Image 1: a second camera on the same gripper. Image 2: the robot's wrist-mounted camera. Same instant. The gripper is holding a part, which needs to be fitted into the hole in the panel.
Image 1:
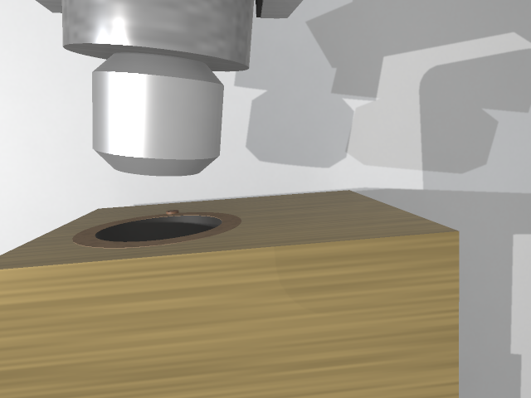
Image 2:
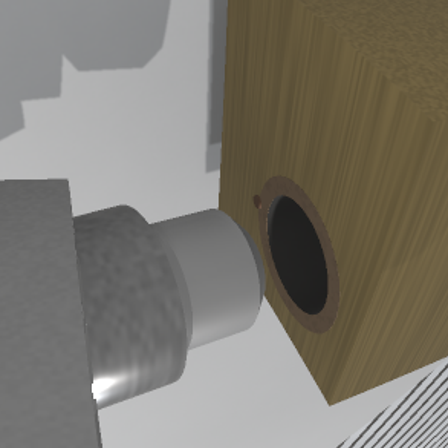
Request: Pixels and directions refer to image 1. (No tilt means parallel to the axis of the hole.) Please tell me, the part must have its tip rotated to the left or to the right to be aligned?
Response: To the right.
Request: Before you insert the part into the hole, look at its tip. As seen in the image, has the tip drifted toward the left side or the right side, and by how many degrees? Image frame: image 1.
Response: The left side, 7 degrees
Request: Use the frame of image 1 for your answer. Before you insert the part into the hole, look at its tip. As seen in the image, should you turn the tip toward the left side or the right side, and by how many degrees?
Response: The right side, 7 degrees
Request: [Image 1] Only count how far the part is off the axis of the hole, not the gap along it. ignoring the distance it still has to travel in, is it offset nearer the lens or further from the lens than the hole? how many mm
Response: further from the lens, 0.8 mm
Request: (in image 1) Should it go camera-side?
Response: Yes.
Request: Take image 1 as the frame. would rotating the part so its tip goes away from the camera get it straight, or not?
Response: no
